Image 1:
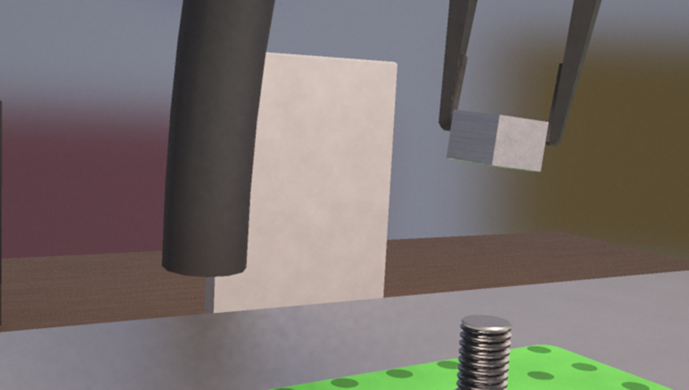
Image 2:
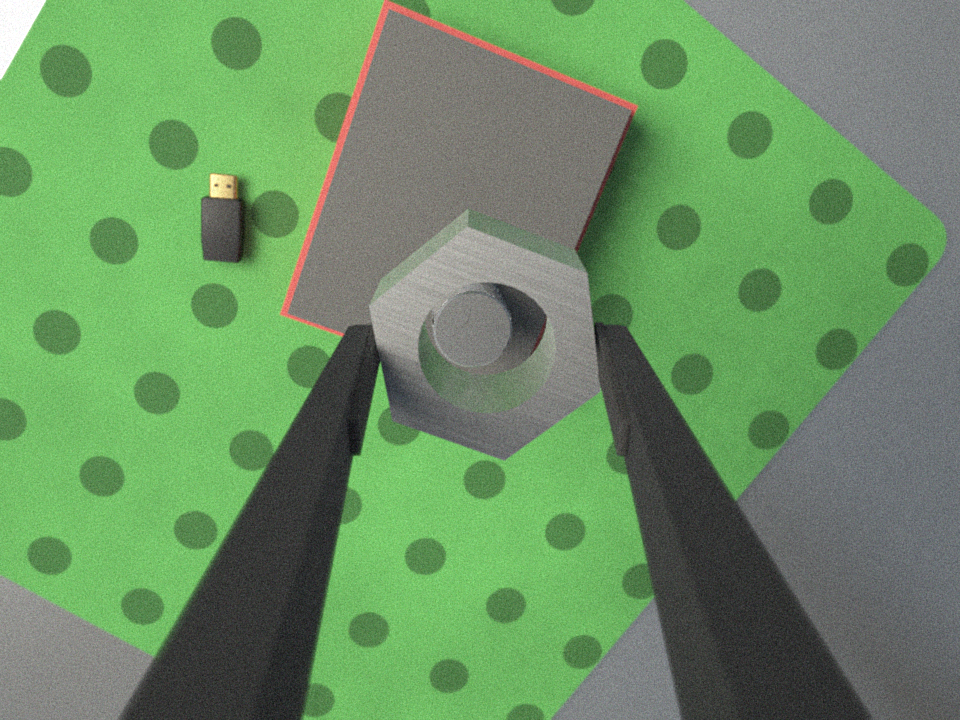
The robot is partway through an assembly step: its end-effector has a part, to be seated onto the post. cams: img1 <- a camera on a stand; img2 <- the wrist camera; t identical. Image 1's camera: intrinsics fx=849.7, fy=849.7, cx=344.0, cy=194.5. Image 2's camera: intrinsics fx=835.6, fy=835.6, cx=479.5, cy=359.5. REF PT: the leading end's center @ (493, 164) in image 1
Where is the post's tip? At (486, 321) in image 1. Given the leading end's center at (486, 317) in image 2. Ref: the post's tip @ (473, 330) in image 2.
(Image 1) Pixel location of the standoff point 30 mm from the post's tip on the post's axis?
(492, 243)
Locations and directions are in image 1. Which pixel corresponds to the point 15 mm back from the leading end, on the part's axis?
(500, 122)
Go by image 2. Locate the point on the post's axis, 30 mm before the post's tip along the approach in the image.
(481, 364)
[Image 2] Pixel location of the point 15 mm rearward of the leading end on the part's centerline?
(486, 345)
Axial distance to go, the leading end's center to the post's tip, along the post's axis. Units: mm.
61.0 mm
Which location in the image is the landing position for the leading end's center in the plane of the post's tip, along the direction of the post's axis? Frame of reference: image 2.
(466, 259)
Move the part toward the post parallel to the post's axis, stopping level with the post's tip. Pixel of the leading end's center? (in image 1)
(481, 332)
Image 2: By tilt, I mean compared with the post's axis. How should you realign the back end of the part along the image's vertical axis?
Tilt it up
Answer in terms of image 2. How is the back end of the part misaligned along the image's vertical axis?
Tilted down
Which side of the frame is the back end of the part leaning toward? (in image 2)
Left
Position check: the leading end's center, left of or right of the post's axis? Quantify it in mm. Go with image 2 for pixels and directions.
left, 1.5 mm
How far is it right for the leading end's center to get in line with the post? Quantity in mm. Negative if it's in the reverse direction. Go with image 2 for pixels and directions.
1.5
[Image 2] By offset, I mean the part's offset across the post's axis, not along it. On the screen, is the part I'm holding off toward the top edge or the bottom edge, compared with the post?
top
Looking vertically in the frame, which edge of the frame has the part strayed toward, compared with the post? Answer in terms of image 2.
The top edge
